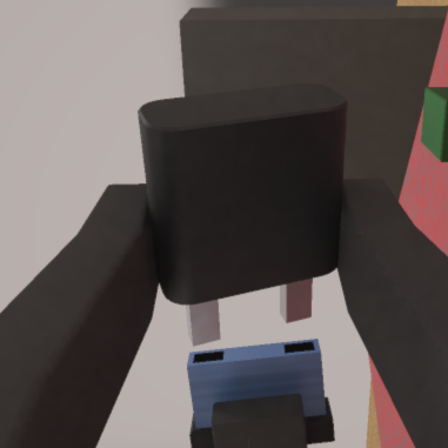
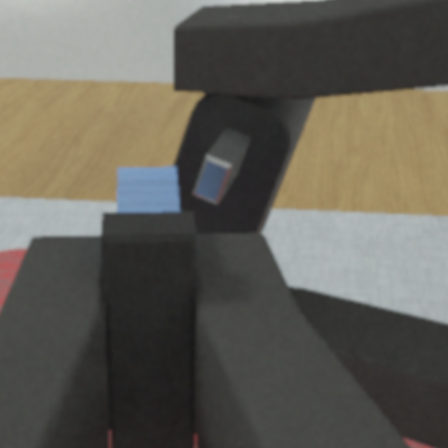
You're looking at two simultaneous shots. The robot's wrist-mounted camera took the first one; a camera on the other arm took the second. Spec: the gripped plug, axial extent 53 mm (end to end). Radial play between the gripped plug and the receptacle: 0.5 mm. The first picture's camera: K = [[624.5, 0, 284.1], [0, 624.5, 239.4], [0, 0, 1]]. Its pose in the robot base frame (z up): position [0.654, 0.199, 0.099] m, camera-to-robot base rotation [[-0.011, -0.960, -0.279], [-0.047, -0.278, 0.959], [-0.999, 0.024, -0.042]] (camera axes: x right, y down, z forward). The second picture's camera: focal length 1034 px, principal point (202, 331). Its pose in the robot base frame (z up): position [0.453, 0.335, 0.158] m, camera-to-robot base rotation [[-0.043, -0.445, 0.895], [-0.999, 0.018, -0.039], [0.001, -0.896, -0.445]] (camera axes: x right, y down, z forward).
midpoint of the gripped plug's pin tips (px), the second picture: (187, 247)
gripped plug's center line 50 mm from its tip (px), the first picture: (245, 119)
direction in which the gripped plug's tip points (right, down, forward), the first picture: [-0.01, 0.86, 0.52]
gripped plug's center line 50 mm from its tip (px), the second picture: (247, 152)
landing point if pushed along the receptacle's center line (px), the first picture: (255, 362)

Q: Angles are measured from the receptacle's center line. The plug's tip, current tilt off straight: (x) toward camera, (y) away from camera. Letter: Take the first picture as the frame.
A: y

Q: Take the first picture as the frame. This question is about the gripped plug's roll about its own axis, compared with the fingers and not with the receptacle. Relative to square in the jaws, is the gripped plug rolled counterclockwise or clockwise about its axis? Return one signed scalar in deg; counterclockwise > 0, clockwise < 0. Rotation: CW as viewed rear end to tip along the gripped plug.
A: +18
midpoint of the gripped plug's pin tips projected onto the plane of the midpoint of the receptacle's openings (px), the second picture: (190, 275)
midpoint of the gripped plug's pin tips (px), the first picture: (251, 327)
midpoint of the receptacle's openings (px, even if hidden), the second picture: (149, 274)

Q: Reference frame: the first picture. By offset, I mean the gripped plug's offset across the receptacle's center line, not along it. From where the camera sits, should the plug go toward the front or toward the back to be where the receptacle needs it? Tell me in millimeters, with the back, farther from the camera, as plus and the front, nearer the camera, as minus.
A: +5.7 mm

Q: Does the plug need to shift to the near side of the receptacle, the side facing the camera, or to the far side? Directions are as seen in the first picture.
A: far
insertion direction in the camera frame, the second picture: [0.05, 0.51, -0.86]

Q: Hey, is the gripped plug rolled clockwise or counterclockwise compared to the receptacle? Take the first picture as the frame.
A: counterclockwise
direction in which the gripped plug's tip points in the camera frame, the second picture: [-0.21, 0.43, -0.88]
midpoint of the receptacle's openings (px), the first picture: (254, 352)
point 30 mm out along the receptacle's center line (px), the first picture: (240, 232)
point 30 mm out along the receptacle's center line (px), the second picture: (147, 189)

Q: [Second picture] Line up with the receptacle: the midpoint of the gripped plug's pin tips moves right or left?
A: left

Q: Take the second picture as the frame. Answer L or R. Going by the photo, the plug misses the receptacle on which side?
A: R
